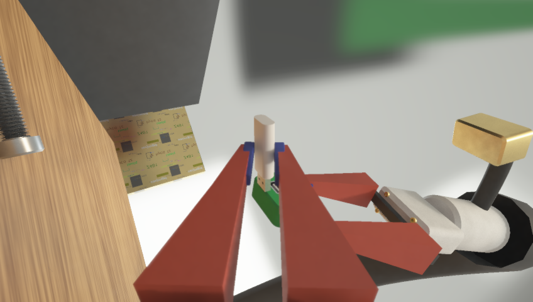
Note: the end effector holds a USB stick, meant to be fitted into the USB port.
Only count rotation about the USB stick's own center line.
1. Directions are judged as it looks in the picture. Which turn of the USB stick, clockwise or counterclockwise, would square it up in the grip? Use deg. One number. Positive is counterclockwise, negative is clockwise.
-28

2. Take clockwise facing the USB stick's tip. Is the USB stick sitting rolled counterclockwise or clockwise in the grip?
Clockwise

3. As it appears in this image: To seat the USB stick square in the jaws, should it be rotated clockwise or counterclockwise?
Clockwise

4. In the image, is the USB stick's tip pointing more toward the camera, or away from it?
Away

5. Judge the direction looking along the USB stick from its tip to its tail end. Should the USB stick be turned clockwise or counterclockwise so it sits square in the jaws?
Counterclockwise
